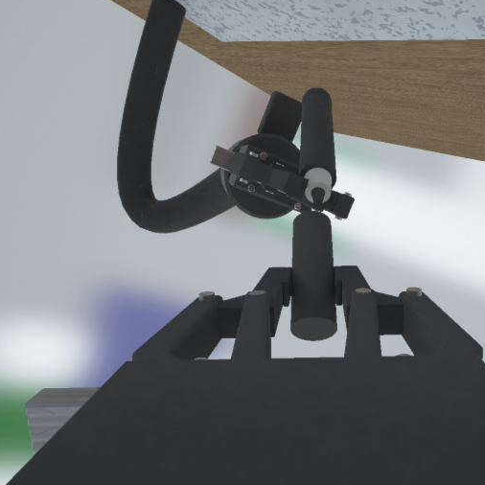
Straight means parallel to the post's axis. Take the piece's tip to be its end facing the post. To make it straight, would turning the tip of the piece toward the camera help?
No

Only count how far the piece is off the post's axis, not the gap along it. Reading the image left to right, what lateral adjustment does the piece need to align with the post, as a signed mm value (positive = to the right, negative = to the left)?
+2.8 mm

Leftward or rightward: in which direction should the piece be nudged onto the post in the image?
Rightward

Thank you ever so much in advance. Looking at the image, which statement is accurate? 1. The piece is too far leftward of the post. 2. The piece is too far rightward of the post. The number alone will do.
1

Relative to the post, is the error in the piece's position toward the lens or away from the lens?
Away from the lens

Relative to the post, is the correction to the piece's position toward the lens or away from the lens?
Toward the lens

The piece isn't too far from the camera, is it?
Yes, it is.
